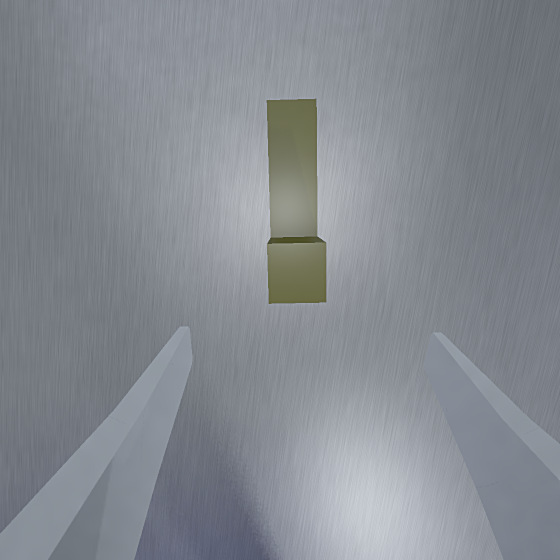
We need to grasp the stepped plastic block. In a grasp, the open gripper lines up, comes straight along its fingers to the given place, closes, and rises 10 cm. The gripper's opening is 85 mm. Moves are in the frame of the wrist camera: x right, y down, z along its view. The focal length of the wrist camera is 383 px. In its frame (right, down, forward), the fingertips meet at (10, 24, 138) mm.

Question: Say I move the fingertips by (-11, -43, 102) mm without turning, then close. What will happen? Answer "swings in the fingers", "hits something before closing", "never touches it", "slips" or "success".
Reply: success

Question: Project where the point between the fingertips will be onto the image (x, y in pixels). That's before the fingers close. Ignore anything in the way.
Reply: (279, 248)

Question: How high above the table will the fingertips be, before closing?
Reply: 48 mm

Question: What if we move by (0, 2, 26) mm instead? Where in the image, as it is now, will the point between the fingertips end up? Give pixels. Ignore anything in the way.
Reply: (304, 339)

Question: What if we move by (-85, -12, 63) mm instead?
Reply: (137, 302)

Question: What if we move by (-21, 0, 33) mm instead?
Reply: (256, 333)

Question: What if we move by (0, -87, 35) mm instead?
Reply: (303, 140)
